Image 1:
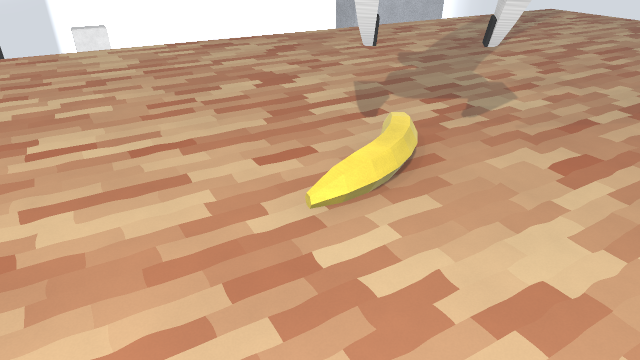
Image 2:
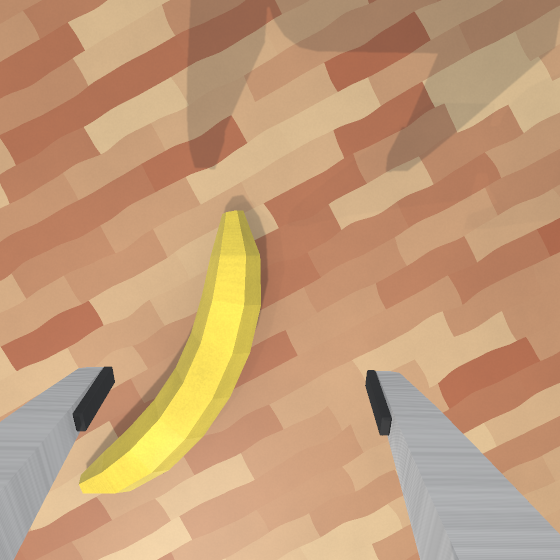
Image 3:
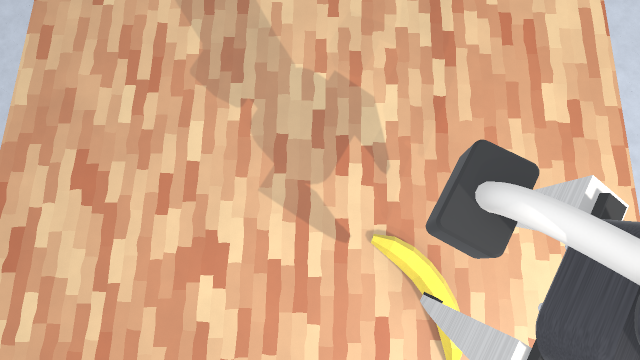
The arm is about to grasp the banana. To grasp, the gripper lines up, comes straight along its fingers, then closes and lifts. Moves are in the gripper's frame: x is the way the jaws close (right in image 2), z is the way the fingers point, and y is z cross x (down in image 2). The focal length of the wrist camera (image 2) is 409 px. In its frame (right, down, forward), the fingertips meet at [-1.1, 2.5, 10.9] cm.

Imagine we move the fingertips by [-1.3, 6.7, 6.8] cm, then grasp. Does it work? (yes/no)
no
